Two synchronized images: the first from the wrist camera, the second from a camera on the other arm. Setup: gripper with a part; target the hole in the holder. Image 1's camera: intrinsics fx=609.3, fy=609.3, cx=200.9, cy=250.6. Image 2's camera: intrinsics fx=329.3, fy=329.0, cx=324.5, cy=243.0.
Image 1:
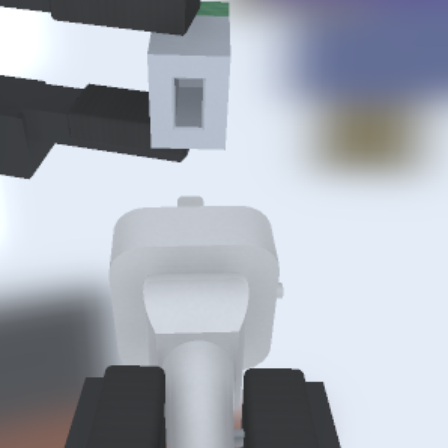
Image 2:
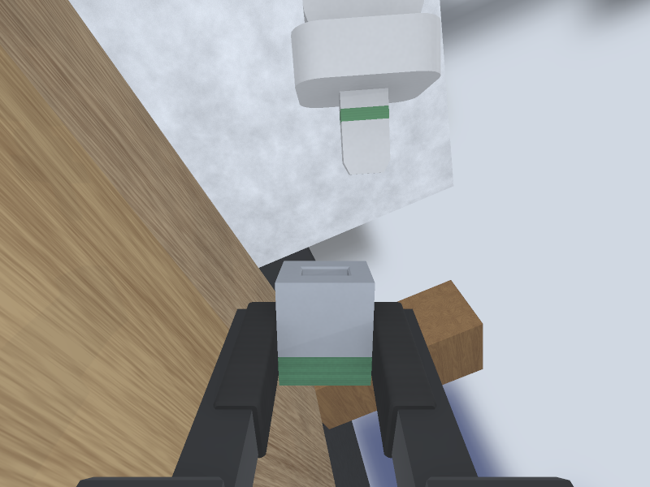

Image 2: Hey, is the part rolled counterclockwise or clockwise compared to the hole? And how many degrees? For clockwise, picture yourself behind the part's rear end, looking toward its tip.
Counterclockwise, 1 deg
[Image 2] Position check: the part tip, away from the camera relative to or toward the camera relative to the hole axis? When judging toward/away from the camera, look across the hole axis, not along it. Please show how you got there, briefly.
Image 2: tip at (366, 173), hole at (324, 270)
Image 1: tip at (190, 212), hole at (188, 105)
Let g be the gap along the axis, d the offset away from image 2's camera, and s the offset to the right in image 2
s ≈ 9.7 mm
In image 2 it looks 23.0 mm out along the axis: 0.94 g + 0.33 d - 0.02 s = 23.0
In image 1 it looks 1.7 mm across the axis (right is positive): 1.0 d - 0.01 s = 1.7
Solving: g = 24.0 mm, d = 1.8 mm
Answer: Away
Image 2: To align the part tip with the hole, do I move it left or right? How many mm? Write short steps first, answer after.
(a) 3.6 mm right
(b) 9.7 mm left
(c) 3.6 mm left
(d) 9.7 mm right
Tip at (366, 173), hole at (324, 270)
Gap along the axis ≈ 24.0 mm
Pushed straight in, it lands at (363, 269)
Its miss has a component of 38.2 px right
Scale that way ≈ 3.94 px/mm
Offset = 38.2 / 3.94 = 9.7 mm
Answer: b
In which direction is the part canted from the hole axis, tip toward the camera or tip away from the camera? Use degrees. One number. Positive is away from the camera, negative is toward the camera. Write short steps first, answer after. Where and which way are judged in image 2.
If it were straight, the part would be seen about 88° from end-on
It's seen about 90° from end-on
Its rear end leans 90 - 88 = 2° away from the camera, so its tip points toward the camera
Answer: -2
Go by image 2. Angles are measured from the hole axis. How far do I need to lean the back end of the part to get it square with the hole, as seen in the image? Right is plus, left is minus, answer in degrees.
4°
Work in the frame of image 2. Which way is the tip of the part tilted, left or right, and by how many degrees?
Right, 4 degrees
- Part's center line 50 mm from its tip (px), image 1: (199, 433)
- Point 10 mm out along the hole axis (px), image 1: (186, 131)
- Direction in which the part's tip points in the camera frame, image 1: [-0.04, -0.65, 0.76]
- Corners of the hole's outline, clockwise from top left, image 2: (302, 267), (347, 267), (349, 274), (300, 274)
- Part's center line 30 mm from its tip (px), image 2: (360, 34)
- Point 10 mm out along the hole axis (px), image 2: (324, 232)
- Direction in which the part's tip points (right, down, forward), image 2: [0.07, 0.98, 0.19]
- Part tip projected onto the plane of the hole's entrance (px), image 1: (193, 143)
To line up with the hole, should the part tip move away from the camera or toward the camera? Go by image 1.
Toward
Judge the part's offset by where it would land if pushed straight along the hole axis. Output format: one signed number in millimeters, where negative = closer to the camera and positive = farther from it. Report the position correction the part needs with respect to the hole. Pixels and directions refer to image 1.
-9.7
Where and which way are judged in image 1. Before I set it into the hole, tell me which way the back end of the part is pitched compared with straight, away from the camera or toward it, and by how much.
Toward the camera by 4°
